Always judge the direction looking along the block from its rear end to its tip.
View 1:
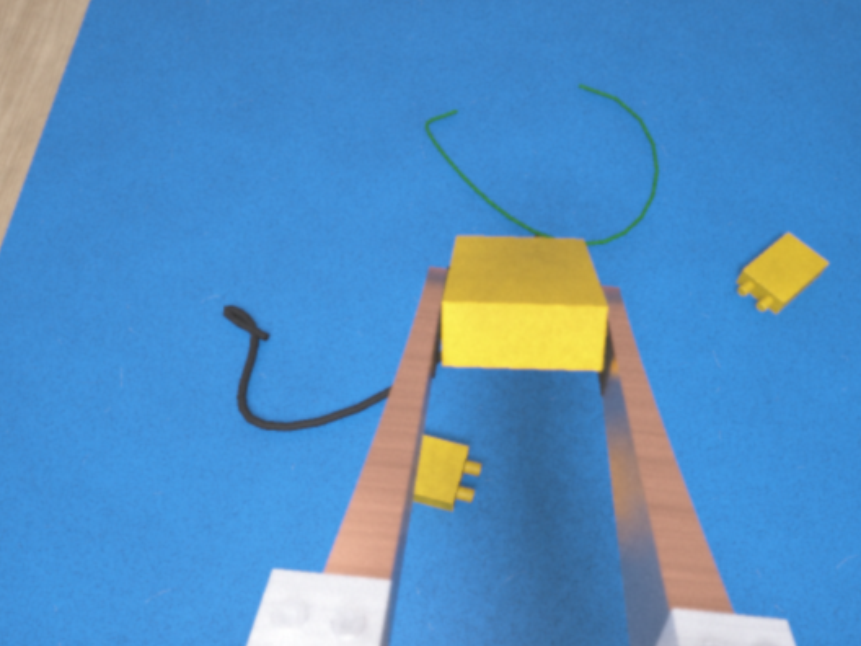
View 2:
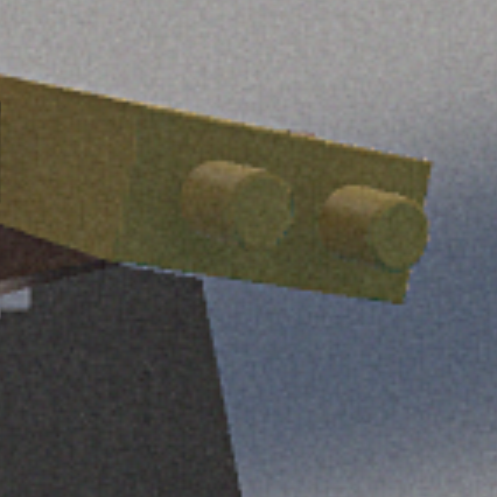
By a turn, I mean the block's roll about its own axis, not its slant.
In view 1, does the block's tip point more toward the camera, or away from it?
Away
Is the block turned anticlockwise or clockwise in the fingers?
Anticlockwise
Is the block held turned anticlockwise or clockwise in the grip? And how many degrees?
5° anticlockwise
